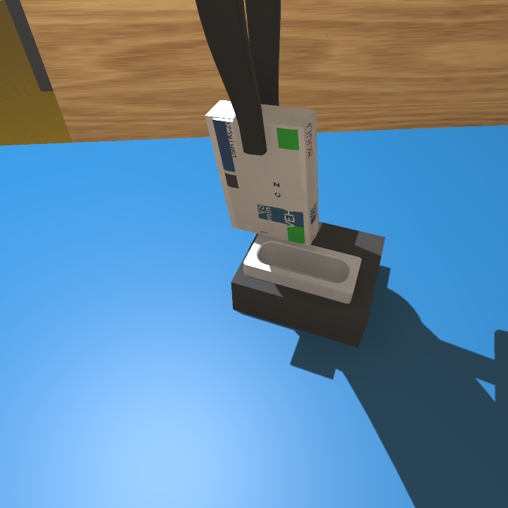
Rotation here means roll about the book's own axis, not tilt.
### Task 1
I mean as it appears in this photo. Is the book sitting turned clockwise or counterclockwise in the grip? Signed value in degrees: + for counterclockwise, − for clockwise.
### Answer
-5
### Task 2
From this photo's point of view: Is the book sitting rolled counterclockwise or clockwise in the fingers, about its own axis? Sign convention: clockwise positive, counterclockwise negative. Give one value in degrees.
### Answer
5
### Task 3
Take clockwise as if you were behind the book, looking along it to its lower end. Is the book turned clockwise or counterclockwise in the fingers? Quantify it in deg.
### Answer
Clockwise, 5 deg
